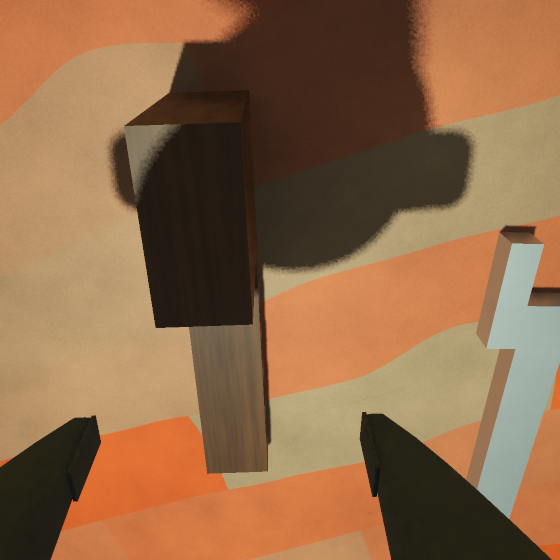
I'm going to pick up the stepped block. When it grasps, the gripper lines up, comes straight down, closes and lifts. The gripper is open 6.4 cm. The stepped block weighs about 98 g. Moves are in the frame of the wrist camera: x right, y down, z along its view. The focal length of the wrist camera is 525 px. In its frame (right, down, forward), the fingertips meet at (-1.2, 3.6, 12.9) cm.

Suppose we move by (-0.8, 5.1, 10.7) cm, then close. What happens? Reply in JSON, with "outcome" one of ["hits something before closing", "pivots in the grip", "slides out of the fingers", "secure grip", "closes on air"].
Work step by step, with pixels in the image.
Open fingertips: (164, 474) and (307, 472)
Their height above the table: 2.6 cm
Way in: clear.
Between the pads: nothing. They close 1.0 cm short of it.
Answer: {"outcome": "closes on air"}

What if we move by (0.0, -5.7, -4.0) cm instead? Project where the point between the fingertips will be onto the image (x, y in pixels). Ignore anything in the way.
(208, 157)

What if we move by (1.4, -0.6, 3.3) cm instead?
(285, 375)

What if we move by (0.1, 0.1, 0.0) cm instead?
(234, 432)

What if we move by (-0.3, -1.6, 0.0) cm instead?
(218, 362)

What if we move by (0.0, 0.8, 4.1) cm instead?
(242, 414)

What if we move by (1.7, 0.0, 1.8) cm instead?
(296, 408)
